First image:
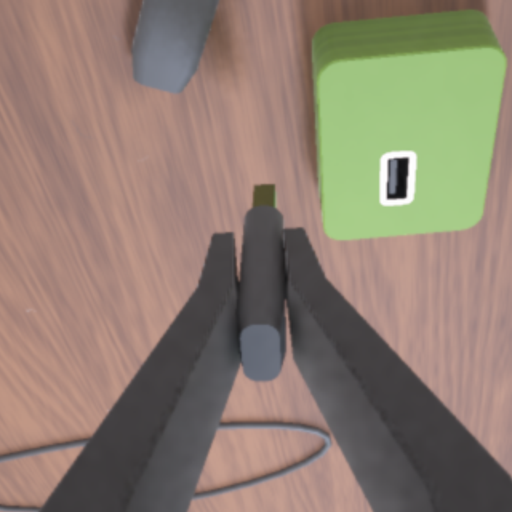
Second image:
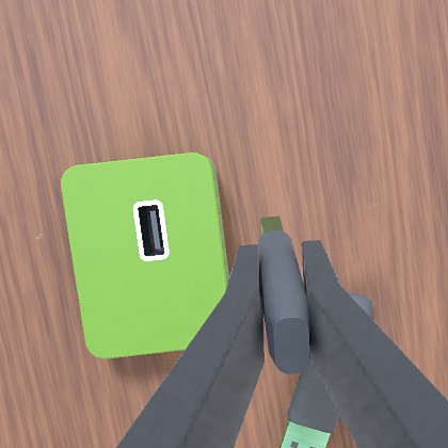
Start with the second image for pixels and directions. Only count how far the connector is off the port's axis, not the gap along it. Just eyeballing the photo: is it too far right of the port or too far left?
It's too far right.
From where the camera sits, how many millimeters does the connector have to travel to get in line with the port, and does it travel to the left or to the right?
30.0 mm, to the left
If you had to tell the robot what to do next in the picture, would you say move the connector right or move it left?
I'd say move it left.
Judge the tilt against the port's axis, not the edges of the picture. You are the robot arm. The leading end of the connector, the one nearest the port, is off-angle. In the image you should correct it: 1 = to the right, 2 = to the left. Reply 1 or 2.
1
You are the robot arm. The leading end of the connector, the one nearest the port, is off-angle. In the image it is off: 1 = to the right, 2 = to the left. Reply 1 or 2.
2
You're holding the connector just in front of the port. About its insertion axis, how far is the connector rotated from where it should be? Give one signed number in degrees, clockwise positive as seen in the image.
+3°
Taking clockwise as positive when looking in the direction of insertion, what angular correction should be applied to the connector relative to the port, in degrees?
-3°
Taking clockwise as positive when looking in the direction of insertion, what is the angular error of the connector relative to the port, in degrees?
3°
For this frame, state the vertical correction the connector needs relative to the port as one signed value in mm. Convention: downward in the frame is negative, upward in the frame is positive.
+1.5 mm
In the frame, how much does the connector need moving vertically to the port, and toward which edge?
1.5 mm, toward the top edge
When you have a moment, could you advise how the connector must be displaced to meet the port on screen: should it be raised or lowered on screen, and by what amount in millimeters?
Raised, 1.5 mm
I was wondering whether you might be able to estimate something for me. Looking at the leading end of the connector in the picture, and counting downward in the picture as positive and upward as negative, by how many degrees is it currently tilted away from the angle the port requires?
-16°
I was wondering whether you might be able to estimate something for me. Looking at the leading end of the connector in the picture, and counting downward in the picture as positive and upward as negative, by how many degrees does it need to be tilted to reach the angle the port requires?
+16°
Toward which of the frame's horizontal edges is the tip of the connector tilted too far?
Toward the top edge
